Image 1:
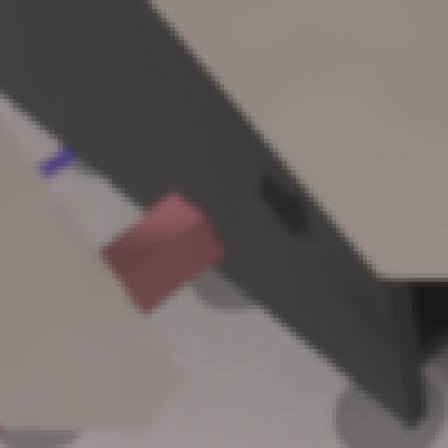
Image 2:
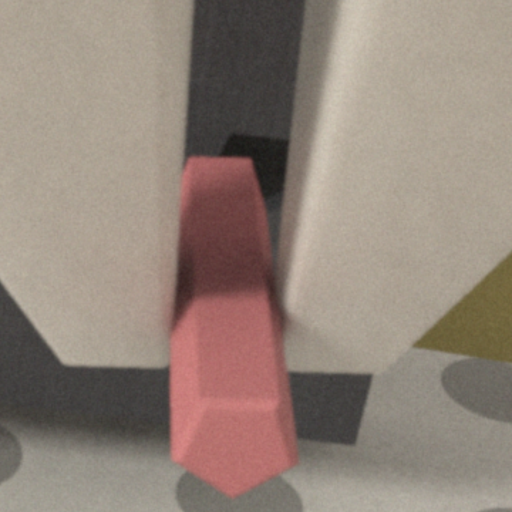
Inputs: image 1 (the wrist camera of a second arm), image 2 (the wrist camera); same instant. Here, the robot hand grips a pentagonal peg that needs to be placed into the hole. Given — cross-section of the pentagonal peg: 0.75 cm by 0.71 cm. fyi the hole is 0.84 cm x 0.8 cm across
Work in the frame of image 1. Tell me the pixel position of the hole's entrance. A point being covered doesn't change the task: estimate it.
(287, 209)
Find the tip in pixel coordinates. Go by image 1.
(200, 225)
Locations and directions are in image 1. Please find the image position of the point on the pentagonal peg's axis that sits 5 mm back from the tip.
(159, 256)
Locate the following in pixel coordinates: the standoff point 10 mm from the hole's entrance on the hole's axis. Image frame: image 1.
(208, 272)
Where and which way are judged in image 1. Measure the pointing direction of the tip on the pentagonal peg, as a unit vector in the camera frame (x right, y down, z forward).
[0.69, -0.58, 0.44]
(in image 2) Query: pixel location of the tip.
(217, 192)
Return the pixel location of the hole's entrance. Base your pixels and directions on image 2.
(254, 175)
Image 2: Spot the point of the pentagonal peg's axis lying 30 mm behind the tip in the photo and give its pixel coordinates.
(233, 409)
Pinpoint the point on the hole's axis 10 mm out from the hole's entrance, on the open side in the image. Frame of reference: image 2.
(261, 233)
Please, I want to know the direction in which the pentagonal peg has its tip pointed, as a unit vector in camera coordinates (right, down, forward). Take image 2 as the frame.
[0.04, -0.49, 0.87]
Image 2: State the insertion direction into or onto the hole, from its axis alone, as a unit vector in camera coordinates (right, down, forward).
[0.05, -0.51, 0.86]
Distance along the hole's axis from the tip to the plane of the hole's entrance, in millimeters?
7.5 mm
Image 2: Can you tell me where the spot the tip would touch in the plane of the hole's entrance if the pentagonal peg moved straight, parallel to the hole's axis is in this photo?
(215, 151)
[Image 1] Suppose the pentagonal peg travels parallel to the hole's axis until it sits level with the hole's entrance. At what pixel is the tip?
(259, 178)
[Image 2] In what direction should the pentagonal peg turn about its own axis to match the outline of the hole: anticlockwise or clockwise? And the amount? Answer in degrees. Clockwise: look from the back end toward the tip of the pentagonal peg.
Clockwise, 6°
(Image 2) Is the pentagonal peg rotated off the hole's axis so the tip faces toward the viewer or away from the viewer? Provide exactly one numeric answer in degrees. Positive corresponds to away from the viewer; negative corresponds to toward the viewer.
1
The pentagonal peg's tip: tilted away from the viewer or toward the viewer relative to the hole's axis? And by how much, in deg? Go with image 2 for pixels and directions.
Away, 1°
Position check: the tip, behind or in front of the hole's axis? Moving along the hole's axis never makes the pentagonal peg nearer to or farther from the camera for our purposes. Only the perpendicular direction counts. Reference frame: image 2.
In front
